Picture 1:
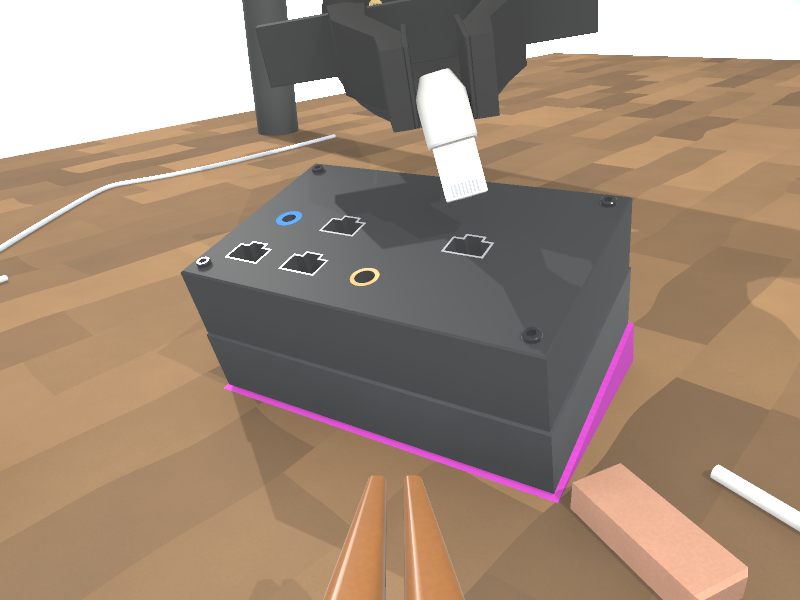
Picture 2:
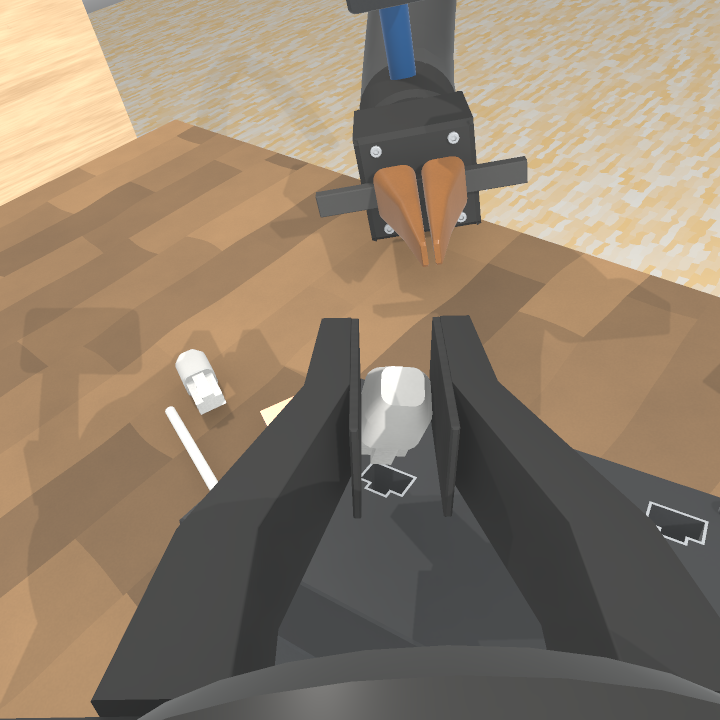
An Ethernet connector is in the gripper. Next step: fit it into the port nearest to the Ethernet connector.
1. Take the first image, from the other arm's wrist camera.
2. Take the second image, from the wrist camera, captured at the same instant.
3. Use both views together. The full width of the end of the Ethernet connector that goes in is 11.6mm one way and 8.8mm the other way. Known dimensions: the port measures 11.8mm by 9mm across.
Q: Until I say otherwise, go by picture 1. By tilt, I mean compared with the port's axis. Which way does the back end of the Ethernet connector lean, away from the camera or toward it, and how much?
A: Away from the camera, 31 degrees.

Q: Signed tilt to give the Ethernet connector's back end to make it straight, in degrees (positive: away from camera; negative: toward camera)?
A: -31°

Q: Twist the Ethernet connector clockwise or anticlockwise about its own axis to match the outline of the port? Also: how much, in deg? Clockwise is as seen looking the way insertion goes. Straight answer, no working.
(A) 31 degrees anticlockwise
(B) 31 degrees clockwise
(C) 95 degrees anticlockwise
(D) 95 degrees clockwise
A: B

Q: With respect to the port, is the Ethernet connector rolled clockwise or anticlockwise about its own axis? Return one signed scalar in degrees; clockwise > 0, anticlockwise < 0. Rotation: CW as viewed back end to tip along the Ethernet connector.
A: -31

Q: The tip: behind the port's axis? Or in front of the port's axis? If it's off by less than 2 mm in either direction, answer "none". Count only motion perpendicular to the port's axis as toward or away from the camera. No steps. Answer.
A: Behind

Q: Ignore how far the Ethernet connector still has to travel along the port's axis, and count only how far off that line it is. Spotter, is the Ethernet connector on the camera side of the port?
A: No

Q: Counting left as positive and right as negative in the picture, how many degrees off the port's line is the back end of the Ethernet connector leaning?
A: 8°

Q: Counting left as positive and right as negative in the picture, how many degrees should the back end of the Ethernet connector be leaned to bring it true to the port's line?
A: -8°
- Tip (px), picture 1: [467, 196]
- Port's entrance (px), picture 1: [467, 247]
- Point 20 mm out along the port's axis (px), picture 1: [459, 185]
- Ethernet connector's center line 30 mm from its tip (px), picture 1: [438, 89]
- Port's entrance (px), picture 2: [387, 478]
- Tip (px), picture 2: [380, 442]
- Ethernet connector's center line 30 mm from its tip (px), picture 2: [399, 394]
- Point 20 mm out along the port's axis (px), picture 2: [387, 416]
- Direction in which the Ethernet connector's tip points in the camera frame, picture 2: [-0.10, 0.45, 0.89]
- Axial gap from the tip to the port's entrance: 14.4 mm
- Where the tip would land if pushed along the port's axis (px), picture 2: [380, 486]
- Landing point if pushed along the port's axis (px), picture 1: [472, 240]

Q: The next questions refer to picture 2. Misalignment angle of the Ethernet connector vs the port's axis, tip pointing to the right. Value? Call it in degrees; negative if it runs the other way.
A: -7

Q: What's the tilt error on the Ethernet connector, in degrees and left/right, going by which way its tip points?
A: 7° left
